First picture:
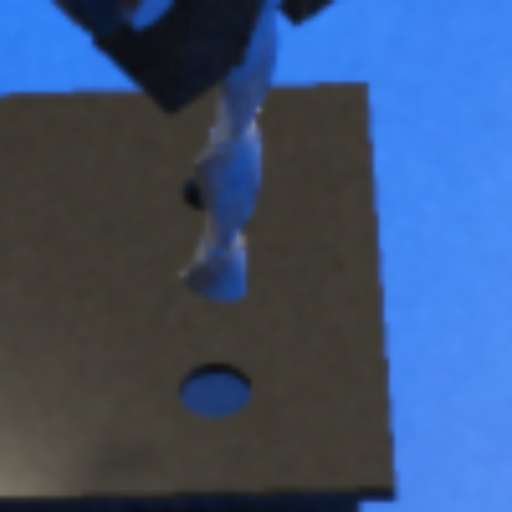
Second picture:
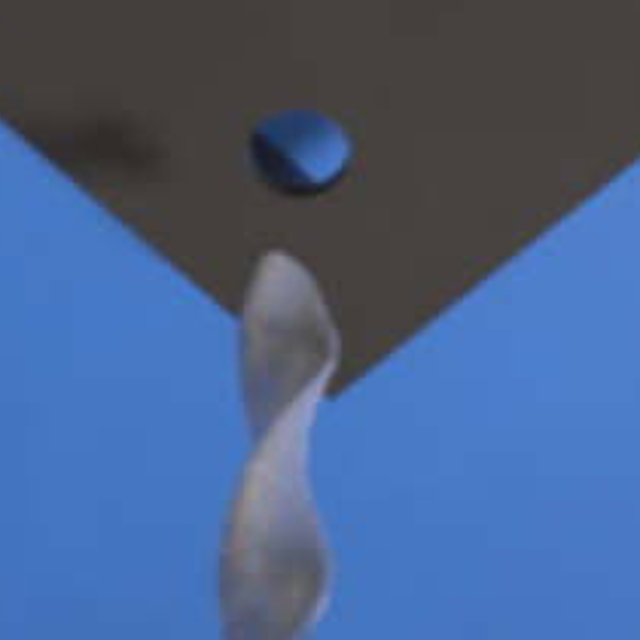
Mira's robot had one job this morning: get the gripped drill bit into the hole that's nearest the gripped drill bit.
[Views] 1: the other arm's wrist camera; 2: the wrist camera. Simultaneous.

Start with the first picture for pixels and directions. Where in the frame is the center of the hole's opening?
(215, 389)
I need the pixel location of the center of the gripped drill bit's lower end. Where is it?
(212, 287)
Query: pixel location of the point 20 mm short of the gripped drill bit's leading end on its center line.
(227, 158)
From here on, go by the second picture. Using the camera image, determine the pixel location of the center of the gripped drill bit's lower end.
(291, 285)
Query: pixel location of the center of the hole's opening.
(298, 154)
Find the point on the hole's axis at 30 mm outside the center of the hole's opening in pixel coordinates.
(280, 418)
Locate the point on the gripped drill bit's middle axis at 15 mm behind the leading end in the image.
(281, 464)
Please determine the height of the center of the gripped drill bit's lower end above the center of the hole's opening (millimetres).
16
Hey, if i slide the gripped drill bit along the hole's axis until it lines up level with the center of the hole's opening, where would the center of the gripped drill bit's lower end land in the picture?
(299, 159)
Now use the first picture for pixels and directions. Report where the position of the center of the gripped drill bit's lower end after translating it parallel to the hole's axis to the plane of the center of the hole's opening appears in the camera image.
(218, 390)
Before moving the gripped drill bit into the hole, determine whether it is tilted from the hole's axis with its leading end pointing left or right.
Left
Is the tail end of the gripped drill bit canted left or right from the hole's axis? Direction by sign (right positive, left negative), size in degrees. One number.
+6
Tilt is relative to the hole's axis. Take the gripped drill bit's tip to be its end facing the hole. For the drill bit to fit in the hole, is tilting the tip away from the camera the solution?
No
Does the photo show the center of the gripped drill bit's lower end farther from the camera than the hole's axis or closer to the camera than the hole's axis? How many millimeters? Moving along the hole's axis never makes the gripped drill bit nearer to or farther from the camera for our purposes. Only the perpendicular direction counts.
0 mm
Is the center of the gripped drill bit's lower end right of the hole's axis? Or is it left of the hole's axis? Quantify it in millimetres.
0 mm
